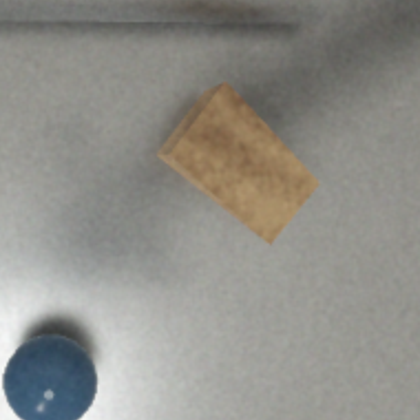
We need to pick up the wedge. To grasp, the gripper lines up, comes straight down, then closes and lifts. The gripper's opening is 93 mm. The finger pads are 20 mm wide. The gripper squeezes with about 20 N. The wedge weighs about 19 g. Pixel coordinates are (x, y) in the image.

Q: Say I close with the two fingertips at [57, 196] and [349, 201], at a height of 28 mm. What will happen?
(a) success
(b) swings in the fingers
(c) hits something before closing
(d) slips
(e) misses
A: d
